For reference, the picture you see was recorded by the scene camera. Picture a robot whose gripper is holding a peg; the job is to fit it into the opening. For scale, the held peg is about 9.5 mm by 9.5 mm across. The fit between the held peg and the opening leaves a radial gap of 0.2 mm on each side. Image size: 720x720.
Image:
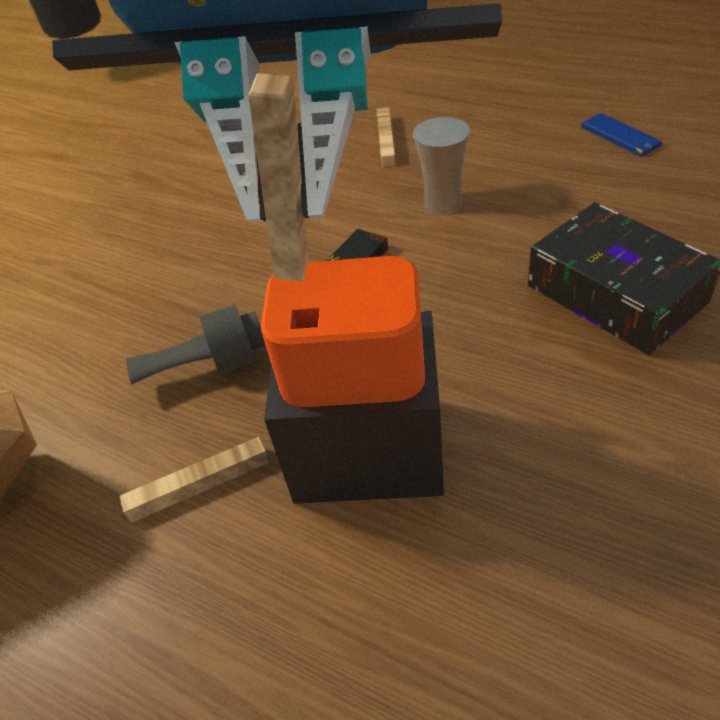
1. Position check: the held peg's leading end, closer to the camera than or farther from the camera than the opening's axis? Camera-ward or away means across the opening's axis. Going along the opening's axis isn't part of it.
Closer

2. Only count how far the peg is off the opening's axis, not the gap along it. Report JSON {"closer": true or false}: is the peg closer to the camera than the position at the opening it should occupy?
{"closer": true}

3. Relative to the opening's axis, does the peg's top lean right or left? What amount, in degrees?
Right, 5°

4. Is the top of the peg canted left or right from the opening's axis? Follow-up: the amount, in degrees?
Right, 5°

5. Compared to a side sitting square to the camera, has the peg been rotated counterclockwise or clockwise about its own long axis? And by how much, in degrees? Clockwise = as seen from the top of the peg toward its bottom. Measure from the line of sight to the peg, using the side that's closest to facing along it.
Clockwise, 16°

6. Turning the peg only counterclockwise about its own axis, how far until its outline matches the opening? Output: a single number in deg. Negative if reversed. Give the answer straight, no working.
+7

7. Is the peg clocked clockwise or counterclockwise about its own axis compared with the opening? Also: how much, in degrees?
Clockwise, 7°

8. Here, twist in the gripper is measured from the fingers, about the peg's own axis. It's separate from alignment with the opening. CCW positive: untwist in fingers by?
+8°

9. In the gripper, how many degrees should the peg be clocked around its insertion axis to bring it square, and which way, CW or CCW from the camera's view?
8° CCW

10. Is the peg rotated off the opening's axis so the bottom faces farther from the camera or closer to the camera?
Farther

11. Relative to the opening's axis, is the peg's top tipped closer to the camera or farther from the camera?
Closer
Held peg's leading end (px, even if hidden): (291, 270)
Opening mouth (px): (305, 318)
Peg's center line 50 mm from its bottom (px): (277, 144)
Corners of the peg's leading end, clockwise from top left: (282, 260), (306, 263), (301, 281), (277, 278)
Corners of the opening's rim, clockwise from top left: (292, 309), (319, 307), (317, 326), (290, 328)
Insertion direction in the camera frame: [0.11, 0.67, 0.73]
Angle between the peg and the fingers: 53°
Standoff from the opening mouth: 25 mm
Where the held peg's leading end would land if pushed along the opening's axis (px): (304, 324)
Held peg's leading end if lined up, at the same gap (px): (292, 264)
